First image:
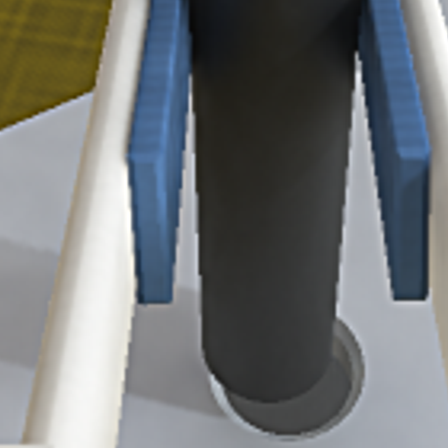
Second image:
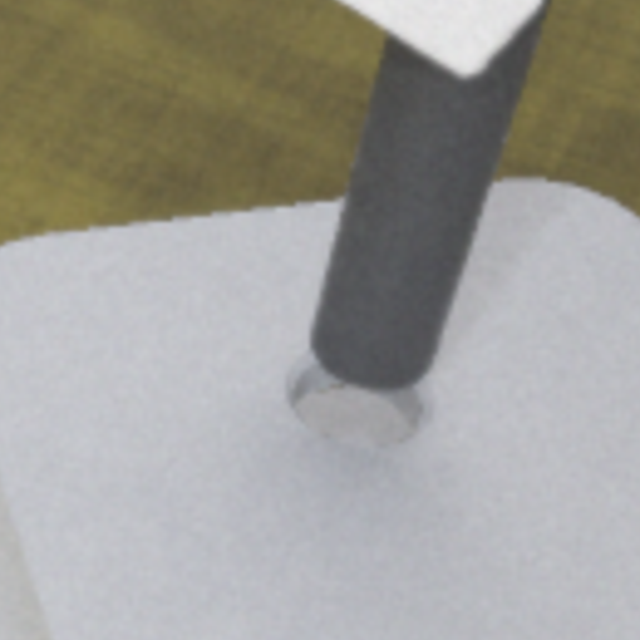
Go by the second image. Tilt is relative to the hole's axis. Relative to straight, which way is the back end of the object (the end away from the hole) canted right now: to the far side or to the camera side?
Camera side
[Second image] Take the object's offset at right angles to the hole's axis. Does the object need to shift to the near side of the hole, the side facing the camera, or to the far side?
near
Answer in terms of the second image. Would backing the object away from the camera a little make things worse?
Yes
